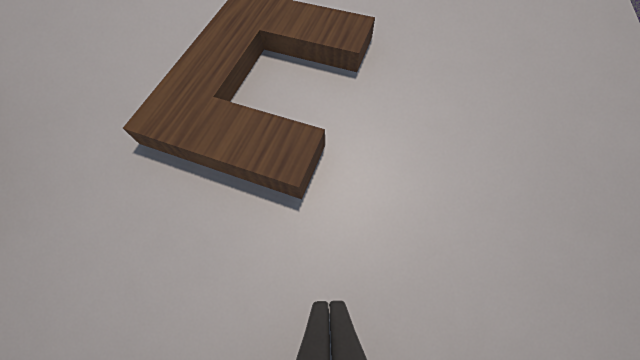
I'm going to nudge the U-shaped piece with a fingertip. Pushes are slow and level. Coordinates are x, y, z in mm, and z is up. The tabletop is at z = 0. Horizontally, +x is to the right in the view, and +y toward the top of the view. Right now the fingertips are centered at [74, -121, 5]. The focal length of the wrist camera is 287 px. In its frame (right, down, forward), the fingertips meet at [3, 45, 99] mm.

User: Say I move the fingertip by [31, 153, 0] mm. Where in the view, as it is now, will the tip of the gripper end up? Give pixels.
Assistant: [379, 20]

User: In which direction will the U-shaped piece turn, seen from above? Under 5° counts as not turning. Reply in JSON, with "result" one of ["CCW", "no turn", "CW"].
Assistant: {"result": "no turn"}
